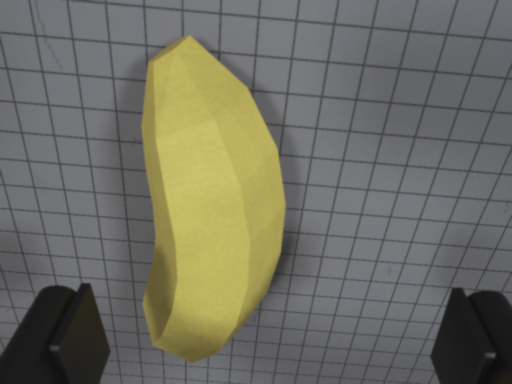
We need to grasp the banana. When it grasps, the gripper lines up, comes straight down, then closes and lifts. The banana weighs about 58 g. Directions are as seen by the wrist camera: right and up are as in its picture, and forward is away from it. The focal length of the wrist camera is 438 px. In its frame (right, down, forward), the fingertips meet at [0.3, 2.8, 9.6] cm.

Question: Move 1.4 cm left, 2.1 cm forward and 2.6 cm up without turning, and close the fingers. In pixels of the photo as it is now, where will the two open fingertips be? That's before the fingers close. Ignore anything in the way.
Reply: [77, 199] and [352, 201]

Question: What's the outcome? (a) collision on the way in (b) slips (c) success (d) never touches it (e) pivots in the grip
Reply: c

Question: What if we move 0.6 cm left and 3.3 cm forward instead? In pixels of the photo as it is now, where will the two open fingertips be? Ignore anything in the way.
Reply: [121, 286] and [372, 289]

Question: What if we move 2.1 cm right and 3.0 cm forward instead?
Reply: [209, 288] and [466, 291]
